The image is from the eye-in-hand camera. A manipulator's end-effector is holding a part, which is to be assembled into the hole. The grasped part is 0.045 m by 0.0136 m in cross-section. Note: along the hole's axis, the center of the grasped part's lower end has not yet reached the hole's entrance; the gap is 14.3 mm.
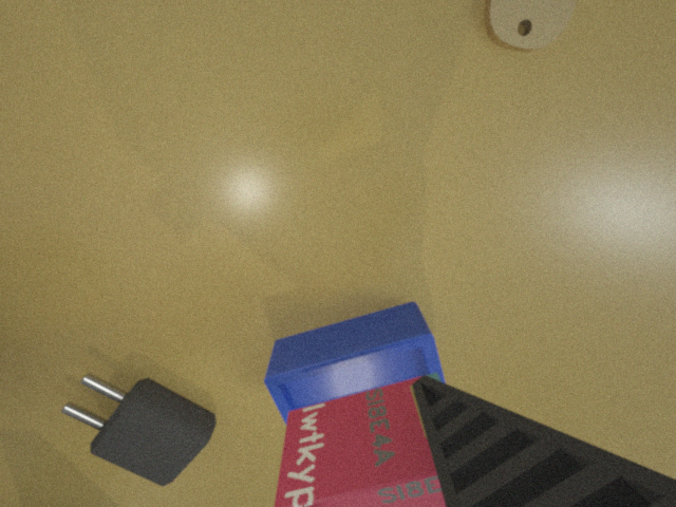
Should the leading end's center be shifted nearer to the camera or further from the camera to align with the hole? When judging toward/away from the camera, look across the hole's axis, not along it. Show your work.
Leading end at [367, 407], hole at [357, 388]
Gap along the axis ≈ 14.3 mm
Pushed straight in, it lands at [362, 373]
Its miss has a component of 14.3 px nearer to the camera
Scale that way ≈ 2.29 px/mm
Offset = 14.3 / 2.29 = 6.2 mm
=> Further
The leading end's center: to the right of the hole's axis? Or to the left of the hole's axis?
Right
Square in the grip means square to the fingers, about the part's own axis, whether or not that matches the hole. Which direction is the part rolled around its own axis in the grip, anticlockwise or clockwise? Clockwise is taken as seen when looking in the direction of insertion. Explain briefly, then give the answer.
Across its leading end, its midline runs from [298, 425] to [439, 388]
Square in the fingers, that would run from [318, 447] to [422, 363]
So it's rolled about 29° clockwise
=> Clockwise
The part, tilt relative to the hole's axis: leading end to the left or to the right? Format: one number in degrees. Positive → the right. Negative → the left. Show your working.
Leading end at [367, 407]
20 mm back along its center line: [376, 477]
If it were straight, that would be at [376, 477]
The difference has a component of 0.0 px to the right
At about 4.21 px/mm, that's 0.0 / 4.21 = 0.0 mm
Its back end leans asin(0.0 / 20) = 0° that way
=> 0
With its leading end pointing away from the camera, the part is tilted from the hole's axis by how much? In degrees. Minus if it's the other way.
0
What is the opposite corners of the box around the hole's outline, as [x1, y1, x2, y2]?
[278, 347, 434, 425]
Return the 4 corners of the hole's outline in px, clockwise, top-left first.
[278, 385], [422, 347], [434, 390], [298, 425]
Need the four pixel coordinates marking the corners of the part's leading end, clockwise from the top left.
[291, 410], [435, 372], [444, 404], [305, 439]
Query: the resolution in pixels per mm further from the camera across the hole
2.2
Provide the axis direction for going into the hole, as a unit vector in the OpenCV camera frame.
[-0.01, -0.35, 0.94]
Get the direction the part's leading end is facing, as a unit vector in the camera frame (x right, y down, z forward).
[-0.01, -0.35, 0.94]
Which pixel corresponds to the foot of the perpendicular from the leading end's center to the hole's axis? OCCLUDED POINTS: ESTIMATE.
[360, 424]
